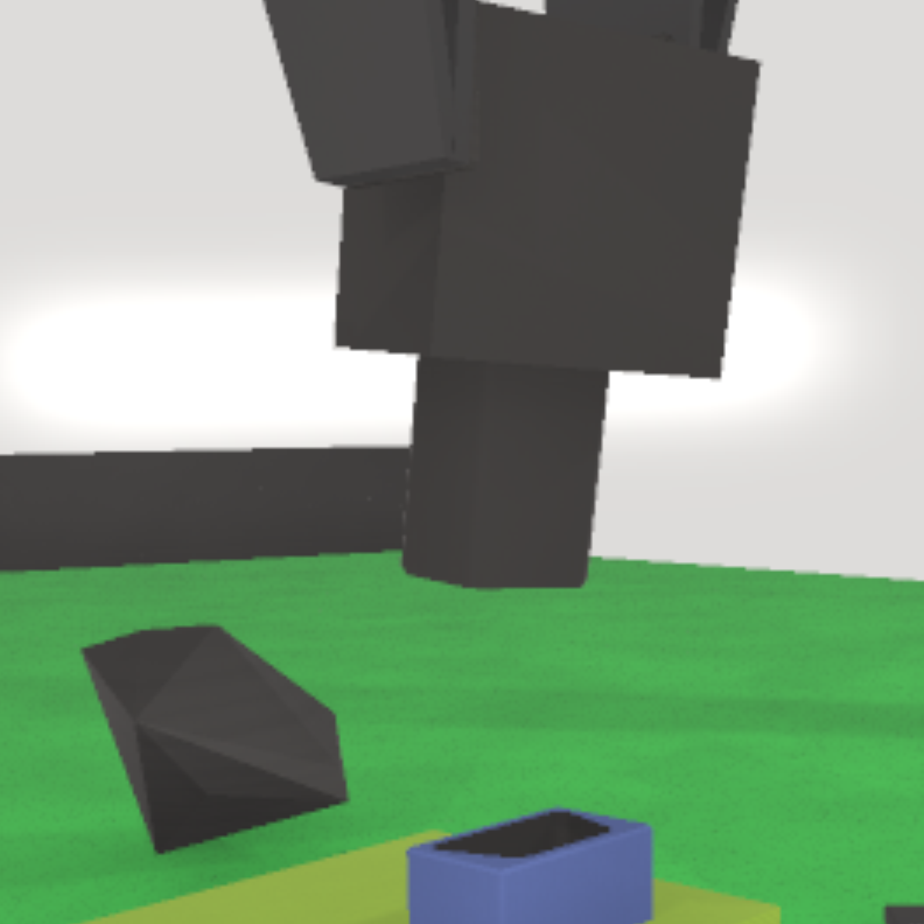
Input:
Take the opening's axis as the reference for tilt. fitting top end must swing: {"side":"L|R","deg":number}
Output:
{"side":"L","deg":7}

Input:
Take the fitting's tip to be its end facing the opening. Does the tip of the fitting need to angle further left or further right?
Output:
Further right

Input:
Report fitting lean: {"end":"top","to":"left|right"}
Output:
{"end":"top","to":"right"}

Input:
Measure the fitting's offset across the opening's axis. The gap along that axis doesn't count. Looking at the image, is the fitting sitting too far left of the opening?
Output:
Yes

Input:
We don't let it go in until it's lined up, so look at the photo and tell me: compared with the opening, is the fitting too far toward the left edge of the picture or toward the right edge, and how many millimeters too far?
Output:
Toward the left edge, 2.4 mm

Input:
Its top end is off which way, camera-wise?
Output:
Toward the camera.
